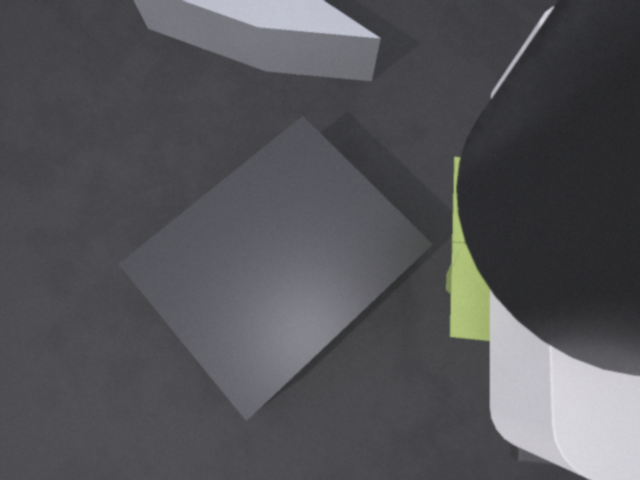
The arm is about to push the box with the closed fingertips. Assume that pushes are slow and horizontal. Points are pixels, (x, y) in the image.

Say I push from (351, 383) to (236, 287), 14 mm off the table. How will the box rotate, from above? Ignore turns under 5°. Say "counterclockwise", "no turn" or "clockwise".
clockwise
